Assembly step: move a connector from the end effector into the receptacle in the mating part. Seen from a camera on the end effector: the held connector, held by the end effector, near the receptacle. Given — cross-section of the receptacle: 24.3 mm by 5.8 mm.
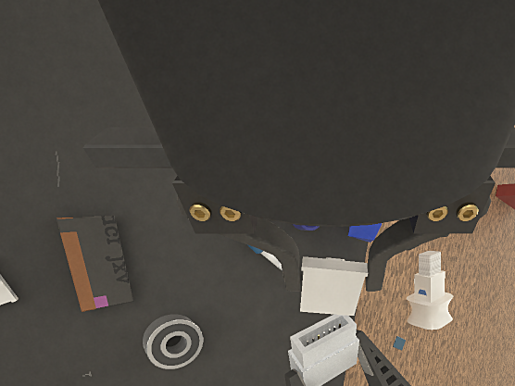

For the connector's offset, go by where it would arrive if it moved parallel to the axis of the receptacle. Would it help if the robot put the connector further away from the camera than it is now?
No

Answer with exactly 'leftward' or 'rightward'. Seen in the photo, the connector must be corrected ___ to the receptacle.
leftward

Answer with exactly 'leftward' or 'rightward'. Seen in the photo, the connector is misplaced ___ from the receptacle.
rightward

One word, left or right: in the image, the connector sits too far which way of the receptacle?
right

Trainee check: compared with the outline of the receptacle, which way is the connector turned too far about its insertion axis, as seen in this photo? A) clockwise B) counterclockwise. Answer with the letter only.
A

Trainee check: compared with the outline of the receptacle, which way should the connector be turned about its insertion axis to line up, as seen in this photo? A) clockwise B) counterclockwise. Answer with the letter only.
B

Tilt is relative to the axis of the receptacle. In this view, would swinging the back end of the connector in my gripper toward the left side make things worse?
No
